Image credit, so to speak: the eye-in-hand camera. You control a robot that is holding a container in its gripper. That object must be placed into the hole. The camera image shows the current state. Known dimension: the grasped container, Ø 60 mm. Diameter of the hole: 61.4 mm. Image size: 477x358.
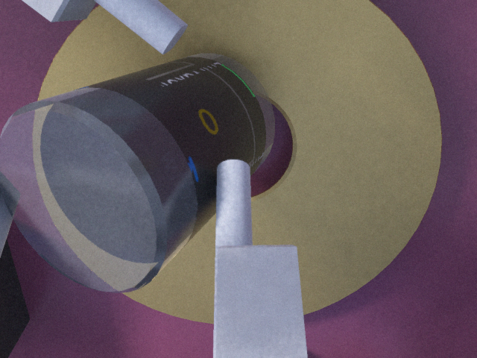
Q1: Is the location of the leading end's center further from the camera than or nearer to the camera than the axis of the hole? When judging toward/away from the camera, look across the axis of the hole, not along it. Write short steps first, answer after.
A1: Leading end at (214, 119), hole at (233, 149)
Gap along the axis ≈ 12.6 mm
Pushed straight in, it lands at (216, 110)
Its miss has a component of 37.7 px nearer to the camera
Scale that way ≈ 1.87 px/mm
Offset = 37.7 / 1.87 = 20.2 mm
Answer: nearer

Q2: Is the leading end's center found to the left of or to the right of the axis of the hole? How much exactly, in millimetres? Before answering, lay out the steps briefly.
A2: Leading end at (214, 119), hole at (233, 149)
Gap along the axis ≈ 12.6 mm
Pushed straight in, it lands at (216, 110)
Its miss has a component of 20.0 px to the left
Scale that way ≈ 1.99 px/mm
Offset = 20.0 / 1.99 = 10.1 mm
Answer: left, 10.1 mm

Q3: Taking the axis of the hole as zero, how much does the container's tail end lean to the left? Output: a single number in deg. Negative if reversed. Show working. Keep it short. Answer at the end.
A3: Leading end at (214, 119)
50 mm back along its center line: (152, 158)
If it were straight, that would be at (208, 168)
The difference has a component of 57.1 px to the left
At about 2.82 px/mm, that's 57.1 / 2.82 = 20.2 mm
Its tail end leans asin(20.2 / 50) = 24° that way, so its leading end points to the right
Answer: 24

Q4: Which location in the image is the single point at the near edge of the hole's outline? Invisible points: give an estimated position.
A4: (238, 91)

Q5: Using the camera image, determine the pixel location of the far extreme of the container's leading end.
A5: (211, 173)

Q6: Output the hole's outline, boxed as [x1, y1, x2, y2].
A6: [174, 91, 293, 200]

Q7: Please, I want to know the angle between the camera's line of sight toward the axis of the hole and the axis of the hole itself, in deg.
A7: 24°

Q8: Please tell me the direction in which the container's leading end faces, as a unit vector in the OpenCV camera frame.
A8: [0.40, -0.40, 0.82]

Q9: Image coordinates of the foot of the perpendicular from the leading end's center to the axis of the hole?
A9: (233, 160)
